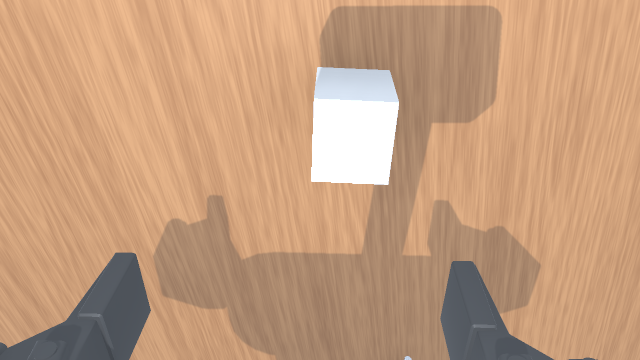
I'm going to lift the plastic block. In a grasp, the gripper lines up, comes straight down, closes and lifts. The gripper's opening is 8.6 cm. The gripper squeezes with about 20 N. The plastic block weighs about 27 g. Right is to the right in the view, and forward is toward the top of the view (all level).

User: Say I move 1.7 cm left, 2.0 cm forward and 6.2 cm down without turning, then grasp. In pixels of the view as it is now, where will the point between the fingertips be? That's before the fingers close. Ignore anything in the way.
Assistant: (259, 128)

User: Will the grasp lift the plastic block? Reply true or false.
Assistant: false

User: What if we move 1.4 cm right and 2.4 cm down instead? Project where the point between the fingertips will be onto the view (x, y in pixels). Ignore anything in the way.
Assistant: (342, 235)

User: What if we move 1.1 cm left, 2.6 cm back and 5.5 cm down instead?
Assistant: (279, 235)
